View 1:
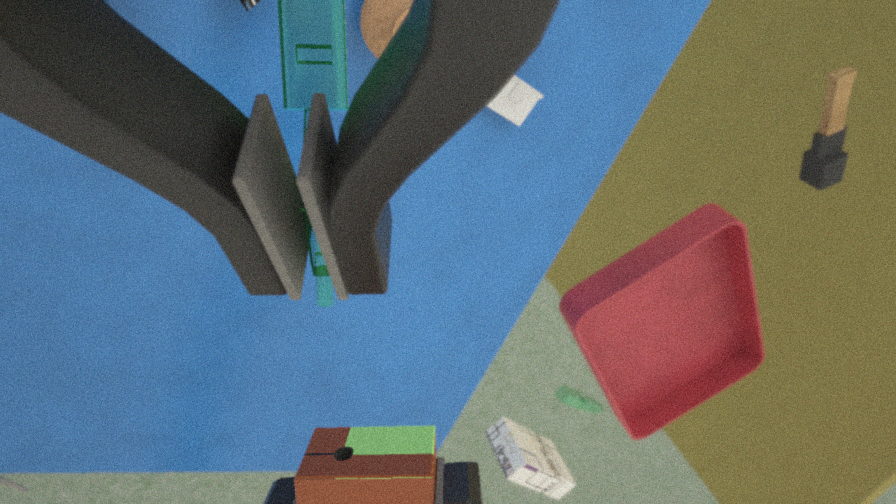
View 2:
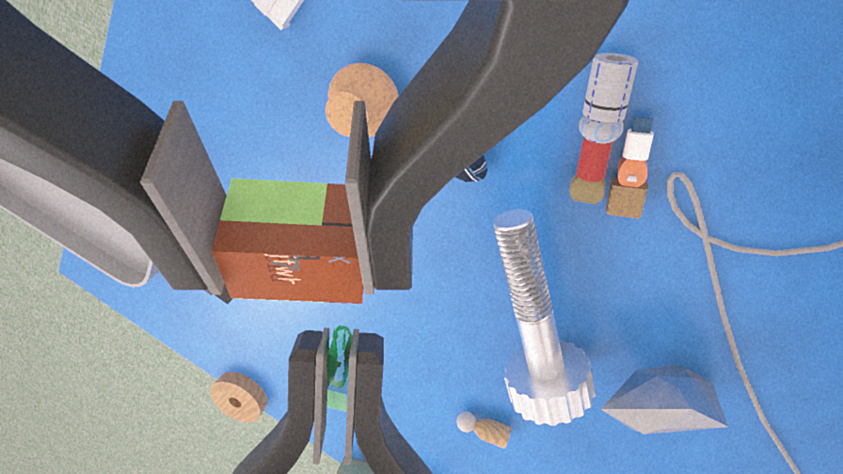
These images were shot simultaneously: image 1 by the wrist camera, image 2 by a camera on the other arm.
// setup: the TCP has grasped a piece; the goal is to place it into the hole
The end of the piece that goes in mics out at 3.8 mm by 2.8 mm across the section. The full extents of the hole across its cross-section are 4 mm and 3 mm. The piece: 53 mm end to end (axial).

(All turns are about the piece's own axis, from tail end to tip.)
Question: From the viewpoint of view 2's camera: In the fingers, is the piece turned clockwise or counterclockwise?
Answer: Clockwise

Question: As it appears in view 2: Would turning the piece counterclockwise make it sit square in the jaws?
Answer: Yes

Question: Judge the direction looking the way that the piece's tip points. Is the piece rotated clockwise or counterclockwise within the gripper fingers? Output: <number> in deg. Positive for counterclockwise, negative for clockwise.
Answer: 12
